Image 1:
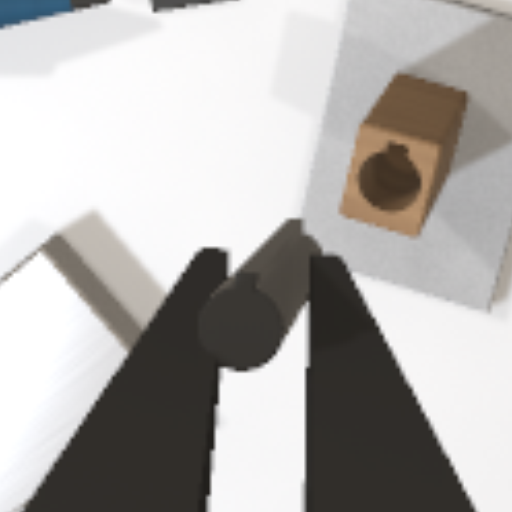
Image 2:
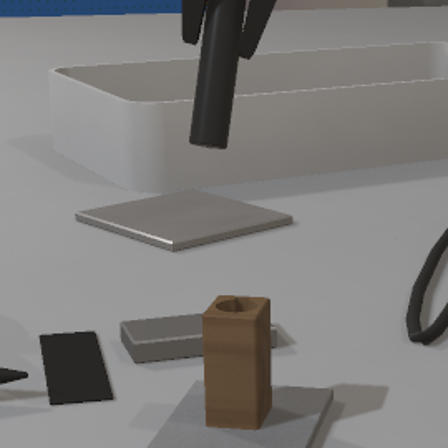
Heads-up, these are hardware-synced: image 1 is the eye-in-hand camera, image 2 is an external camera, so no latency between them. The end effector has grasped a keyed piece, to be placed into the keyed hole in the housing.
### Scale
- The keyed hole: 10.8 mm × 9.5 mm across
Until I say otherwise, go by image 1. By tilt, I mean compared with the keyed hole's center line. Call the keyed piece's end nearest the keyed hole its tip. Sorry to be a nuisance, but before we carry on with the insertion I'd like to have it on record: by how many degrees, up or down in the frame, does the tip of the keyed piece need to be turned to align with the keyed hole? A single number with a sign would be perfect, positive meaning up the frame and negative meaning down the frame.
+16.2°
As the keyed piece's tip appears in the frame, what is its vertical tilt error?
Tip tilted down
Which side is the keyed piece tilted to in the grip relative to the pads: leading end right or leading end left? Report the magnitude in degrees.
Right, 6.0 degrees
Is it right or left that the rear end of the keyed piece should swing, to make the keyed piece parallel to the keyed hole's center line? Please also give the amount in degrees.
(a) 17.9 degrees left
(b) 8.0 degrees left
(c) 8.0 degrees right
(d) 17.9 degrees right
b
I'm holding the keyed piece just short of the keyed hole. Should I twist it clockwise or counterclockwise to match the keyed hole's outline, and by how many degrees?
Clockwise, 8.7 degrees.
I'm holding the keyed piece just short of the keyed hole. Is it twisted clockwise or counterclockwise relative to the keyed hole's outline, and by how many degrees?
Counterclockwise, 8.7 degrees.
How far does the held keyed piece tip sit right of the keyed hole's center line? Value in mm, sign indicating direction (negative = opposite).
-5.4
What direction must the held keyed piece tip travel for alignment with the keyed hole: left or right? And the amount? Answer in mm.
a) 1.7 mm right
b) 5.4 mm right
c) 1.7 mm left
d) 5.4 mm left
b
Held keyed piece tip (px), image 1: [291, 262]
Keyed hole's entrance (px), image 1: [389, 181]
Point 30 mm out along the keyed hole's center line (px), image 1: [343, 260]
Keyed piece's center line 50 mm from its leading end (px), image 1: [241, 327]
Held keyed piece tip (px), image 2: [207, 146]
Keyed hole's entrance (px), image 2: [236, 305]
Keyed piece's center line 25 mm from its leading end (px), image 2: [223, 29]
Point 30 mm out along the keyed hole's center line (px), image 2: [233, 174]
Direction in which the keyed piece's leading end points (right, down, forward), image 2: [-0.14, 0.99, 0.09]
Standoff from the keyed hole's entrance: 35.7 mm
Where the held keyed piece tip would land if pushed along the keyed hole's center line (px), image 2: [213, 303]
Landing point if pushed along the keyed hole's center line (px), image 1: [353, 168]
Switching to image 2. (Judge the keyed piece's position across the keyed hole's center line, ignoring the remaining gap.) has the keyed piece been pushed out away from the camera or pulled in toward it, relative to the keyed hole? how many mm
pushed out away from the camera, 1.8 mm
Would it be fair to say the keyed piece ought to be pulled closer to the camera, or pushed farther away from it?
pulled
